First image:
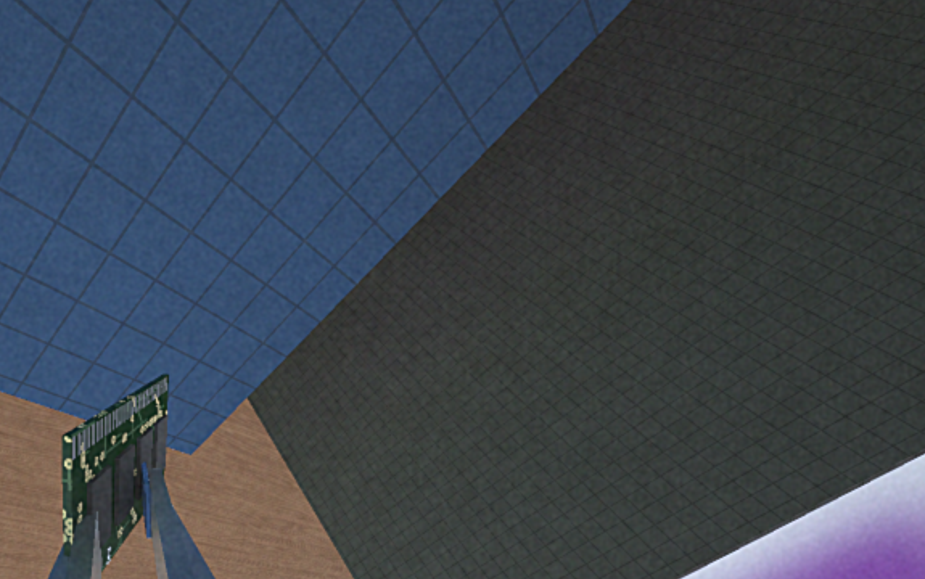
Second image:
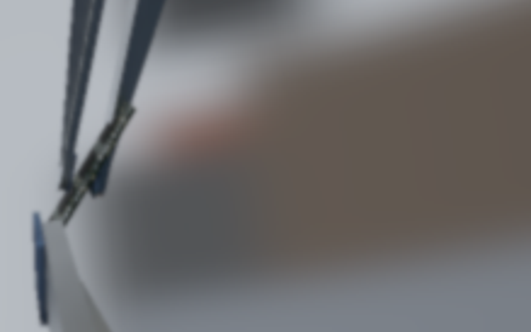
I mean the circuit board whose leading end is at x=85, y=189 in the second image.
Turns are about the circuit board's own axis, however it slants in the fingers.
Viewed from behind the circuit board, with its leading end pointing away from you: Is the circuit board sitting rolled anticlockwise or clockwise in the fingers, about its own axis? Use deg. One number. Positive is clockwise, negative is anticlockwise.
-20
